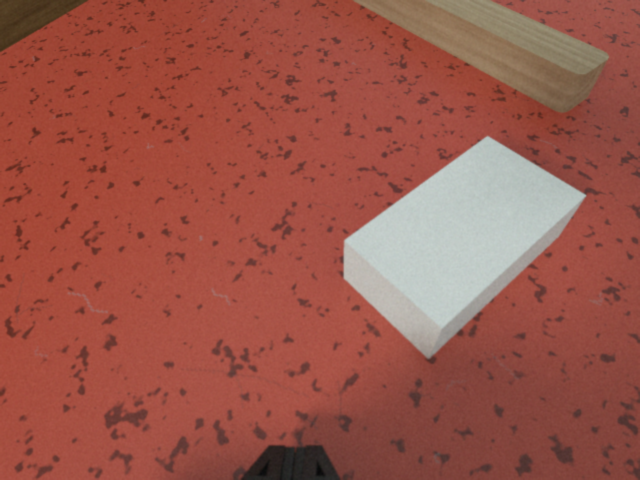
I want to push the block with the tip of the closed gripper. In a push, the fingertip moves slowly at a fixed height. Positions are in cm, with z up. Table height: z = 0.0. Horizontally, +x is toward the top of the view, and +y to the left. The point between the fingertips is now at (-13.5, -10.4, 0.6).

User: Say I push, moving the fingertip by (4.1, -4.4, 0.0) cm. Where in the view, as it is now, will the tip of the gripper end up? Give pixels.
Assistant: (454, 302)

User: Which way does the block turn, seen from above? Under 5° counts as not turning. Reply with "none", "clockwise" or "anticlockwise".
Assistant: anticlockwise
